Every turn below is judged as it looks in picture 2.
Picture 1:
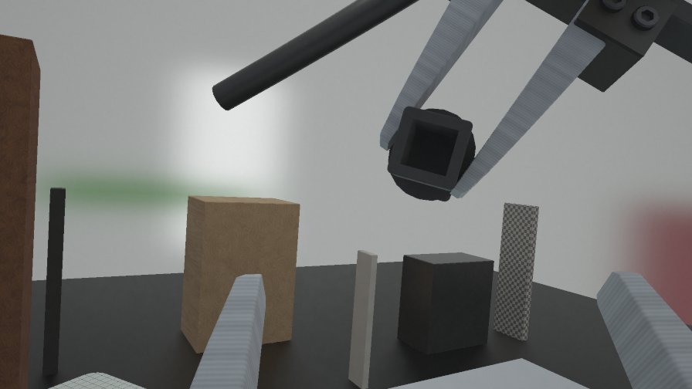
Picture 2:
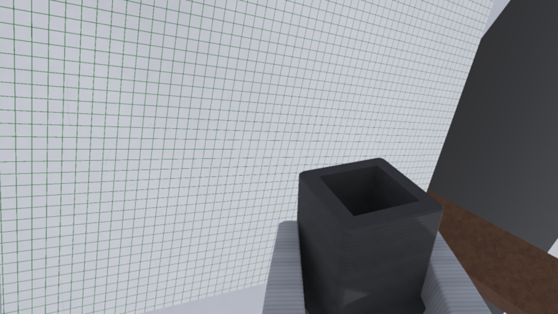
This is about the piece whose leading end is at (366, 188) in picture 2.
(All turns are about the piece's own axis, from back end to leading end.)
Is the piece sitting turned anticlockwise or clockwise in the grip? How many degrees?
19° anticlockwise
